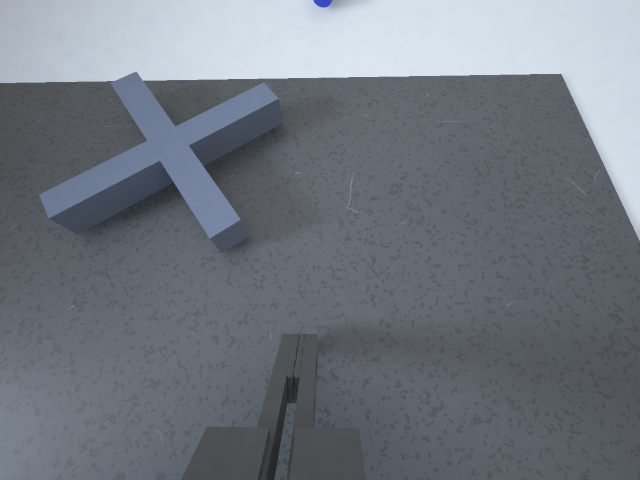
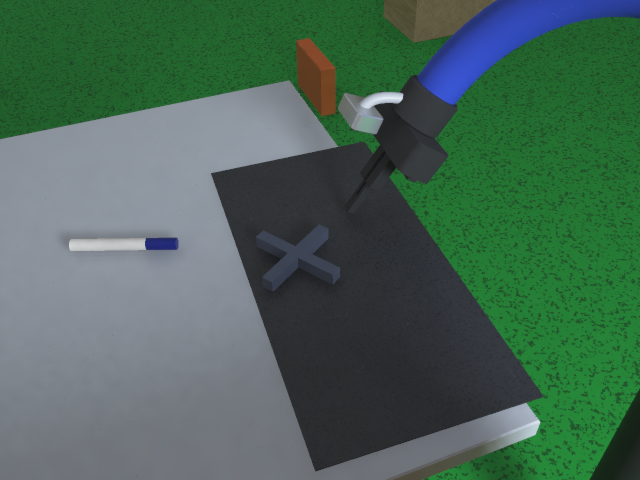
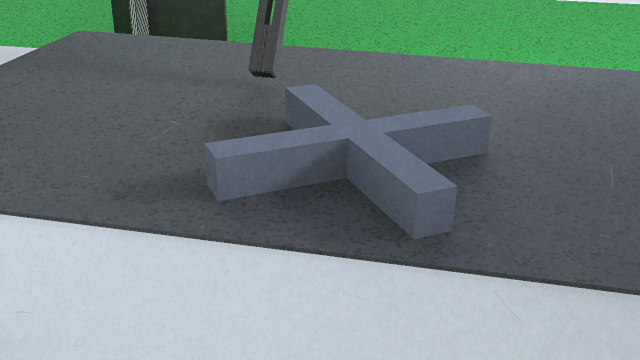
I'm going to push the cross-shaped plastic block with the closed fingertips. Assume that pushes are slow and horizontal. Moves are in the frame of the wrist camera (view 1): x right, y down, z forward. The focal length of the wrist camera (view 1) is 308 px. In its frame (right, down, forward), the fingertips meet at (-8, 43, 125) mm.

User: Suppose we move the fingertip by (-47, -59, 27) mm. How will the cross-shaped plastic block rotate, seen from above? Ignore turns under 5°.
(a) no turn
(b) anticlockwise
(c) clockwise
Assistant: a

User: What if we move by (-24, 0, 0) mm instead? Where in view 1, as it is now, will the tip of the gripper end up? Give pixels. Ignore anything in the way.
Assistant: (241, 344)
